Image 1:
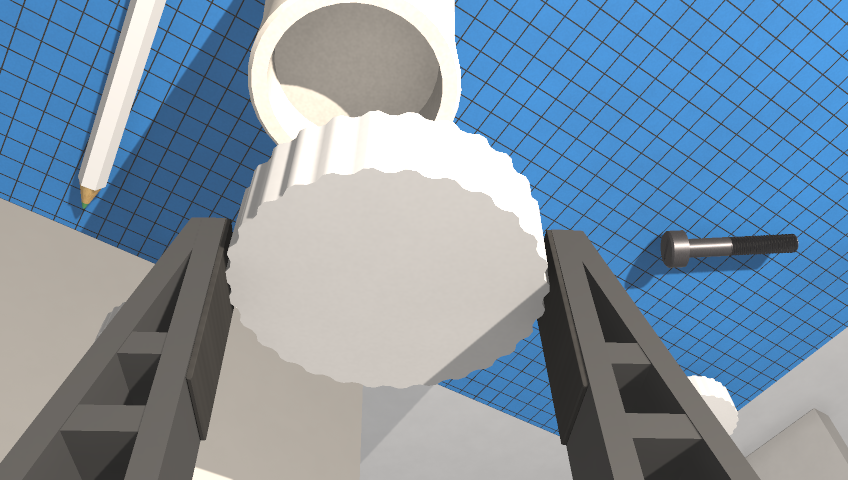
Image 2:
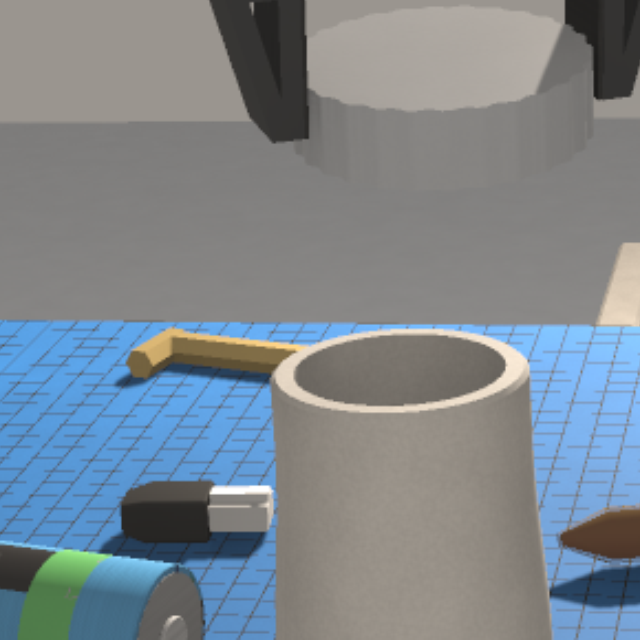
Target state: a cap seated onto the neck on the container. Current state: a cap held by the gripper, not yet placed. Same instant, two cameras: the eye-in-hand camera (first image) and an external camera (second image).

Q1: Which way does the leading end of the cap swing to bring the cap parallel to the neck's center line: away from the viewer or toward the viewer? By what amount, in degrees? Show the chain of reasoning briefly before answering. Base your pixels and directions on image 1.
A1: If it were straight, the cap would be seen about 36° from end-on
It's seen about 44° from end-on
Its back end leans 44 - 36 = 8° away from the viewer, so its leading end points toward the viewer
Answer: Away, 8 degrees

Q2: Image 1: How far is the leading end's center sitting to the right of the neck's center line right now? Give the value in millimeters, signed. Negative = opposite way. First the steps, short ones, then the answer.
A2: Leading end at (391, 235), neck at (355, 89)
Gap along the axis ≈ 39.2 mm
Pushed straight on, it lands at (390, 119)
Its miss has a component of 35.8 px to the right
Scale that way ≈ 5.11 px/mm
Offset = 35.8 / 5.11 = 7.0 mm
Answer: 7.0

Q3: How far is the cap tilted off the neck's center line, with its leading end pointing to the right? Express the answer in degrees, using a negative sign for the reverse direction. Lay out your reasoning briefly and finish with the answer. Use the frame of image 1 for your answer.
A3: Leading end at (391, 235)
10 mm back along its center line: (388, 282)
If it were straight, that would be at (391, 275)
The difference has a component of 2.9 px to the left
At about 6.85 px/mm, that's 2.9 / 6.85 = 0.4 mm
Its back end leans asin(0.4 / 10) = 2° that way, so its leading end points to the right
Answer: 2

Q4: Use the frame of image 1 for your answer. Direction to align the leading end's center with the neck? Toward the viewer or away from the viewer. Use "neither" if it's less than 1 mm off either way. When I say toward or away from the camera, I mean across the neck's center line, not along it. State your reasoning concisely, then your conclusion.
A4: Image 1: leading end at (391, 235), neck at (355, 89)
Image 2: leading end at (442, 131), neck at (399, 368)
Let g be the gap along the axis, d the offset away from image 1's camera, and s the offset to the right in image 1
s ≈ 7.0 mm
In image 1 it looks 21.7 mm out along the axis: 0.42 g + 0.91 d - 0.05 s = 21.7
In image 2 it looks 35.7 mm out along the axis: 0.94 g - 0.32 d + 0.1 s = 35.7
Solving: g = 39.3 mm, d = 6.1 mm
Answer: Toward
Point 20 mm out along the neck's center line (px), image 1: (351, 139)
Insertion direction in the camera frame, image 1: [-0.04, -0.59, 0.80]
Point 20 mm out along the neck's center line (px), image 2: (392, 247)
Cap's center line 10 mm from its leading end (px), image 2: (439, 70)
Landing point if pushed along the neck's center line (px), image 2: (454, 373)

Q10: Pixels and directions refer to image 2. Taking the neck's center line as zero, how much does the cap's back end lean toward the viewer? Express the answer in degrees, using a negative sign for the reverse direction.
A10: 8

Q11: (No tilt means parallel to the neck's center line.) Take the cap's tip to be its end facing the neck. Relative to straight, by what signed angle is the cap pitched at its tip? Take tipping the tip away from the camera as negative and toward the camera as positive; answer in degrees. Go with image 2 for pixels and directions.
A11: -8°
